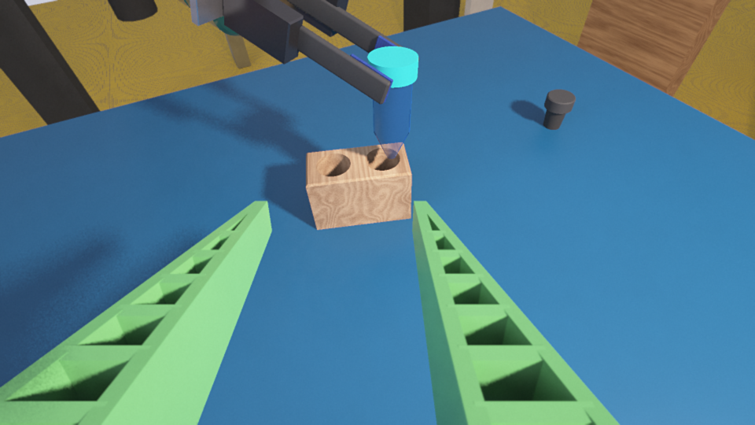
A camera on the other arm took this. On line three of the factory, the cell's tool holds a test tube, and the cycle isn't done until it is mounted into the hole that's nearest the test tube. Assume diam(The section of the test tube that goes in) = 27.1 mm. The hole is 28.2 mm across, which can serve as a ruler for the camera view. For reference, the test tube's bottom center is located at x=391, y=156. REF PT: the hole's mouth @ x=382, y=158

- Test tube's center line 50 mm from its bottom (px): x=392, y=98
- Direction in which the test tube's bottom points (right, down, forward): [0.01, 0.71, 0.71]
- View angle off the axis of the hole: 49.6°
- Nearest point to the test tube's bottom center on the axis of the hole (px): x=382, y=152
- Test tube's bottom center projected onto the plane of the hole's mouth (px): x=391, y=162
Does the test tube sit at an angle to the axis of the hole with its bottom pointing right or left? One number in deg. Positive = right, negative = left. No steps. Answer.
-2.3
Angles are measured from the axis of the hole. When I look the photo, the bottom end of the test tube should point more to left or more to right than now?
right
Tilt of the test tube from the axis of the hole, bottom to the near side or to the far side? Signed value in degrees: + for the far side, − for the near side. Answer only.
-3.4
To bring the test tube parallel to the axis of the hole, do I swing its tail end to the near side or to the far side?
Near side
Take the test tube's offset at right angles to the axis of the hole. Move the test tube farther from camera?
Yes
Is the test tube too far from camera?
No
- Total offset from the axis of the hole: 8.5 mm
